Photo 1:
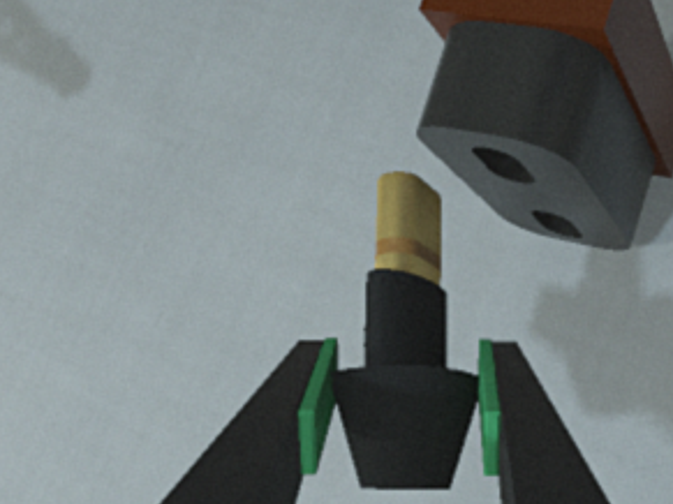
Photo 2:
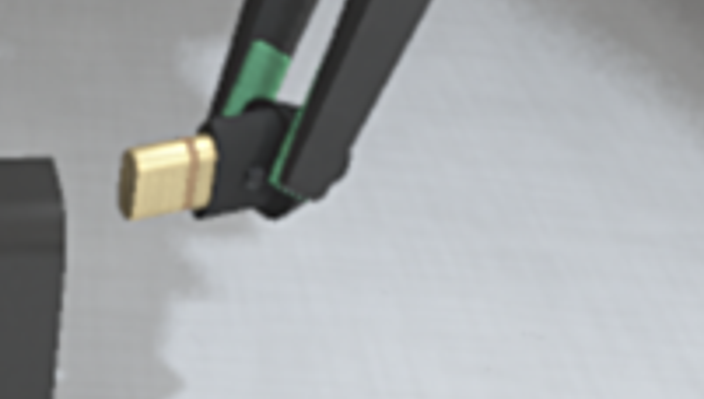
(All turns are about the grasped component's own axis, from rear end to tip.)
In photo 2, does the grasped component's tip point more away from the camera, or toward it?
toward
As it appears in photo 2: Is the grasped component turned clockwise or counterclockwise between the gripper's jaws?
clockwise
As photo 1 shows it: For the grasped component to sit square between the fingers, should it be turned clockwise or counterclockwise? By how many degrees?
22.2° clockwise
